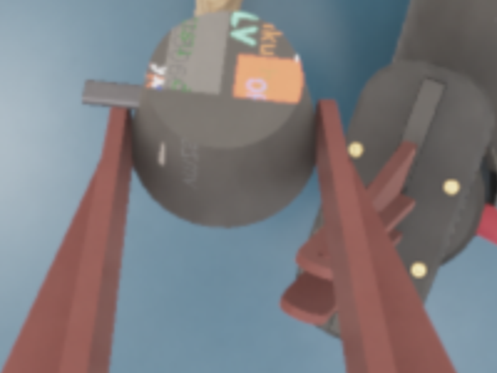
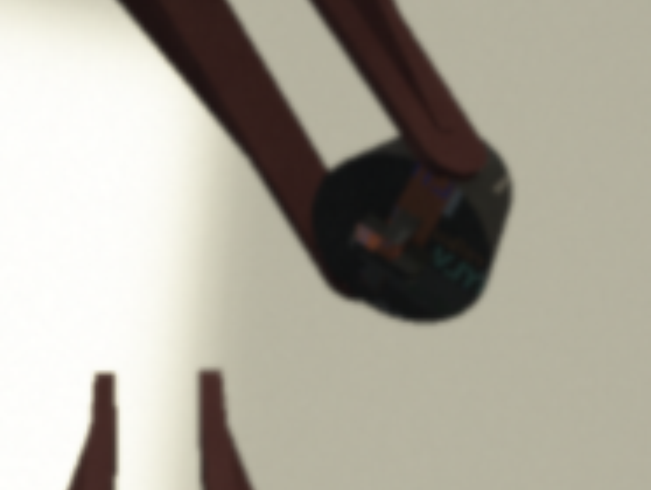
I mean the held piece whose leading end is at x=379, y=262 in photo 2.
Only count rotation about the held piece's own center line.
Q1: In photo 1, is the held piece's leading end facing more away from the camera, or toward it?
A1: away

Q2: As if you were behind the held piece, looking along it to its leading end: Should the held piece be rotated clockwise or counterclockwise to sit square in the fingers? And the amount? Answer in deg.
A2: 8° counterclockwise

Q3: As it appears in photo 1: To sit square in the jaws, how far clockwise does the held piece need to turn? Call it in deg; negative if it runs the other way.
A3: -8

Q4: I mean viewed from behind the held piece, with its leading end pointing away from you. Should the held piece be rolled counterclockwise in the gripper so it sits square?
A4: yes

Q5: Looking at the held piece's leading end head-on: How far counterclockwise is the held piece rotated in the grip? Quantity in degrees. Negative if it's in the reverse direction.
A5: 8
